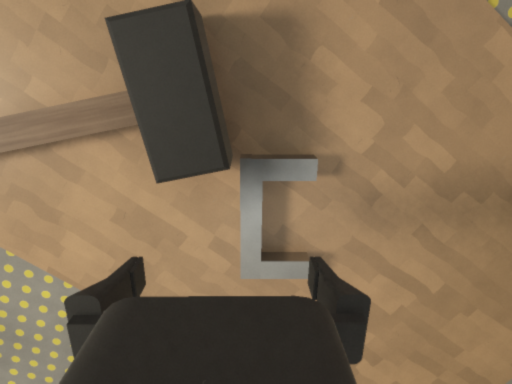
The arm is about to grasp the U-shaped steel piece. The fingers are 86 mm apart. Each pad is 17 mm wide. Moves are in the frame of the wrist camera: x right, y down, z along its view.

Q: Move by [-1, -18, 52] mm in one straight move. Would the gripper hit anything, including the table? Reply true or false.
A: false
